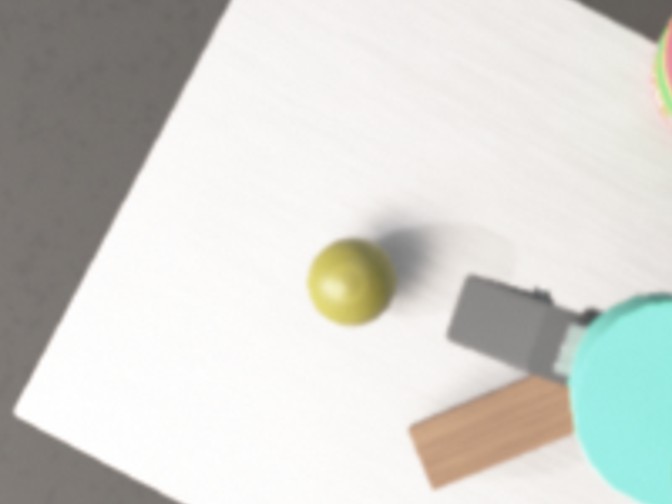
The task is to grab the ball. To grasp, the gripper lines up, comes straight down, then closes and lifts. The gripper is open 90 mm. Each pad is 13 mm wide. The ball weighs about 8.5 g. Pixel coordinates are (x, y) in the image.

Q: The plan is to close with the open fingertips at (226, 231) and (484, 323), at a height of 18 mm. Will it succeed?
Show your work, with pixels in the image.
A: Way in: clear.
The fingers overlap it by 12 mm from their tips.
Width at the pads: 28 mm
Once gripped, the pads press on it about 10° from head-on.
Weight: about 8.5 g
Center of mass: (351, 282), 2 mm horizontally from the middle of where it's gripped
The pads can hold that.
Answer: Yes
